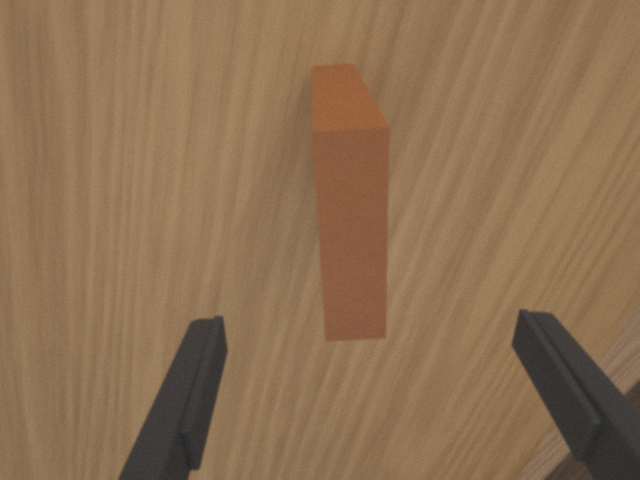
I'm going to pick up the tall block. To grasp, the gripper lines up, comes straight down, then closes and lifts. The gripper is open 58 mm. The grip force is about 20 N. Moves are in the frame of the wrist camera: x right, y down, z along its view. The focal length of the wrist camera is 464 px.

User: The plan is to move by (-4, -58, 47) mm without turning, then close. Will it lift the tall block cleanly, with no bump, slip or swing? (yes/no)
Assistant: yes
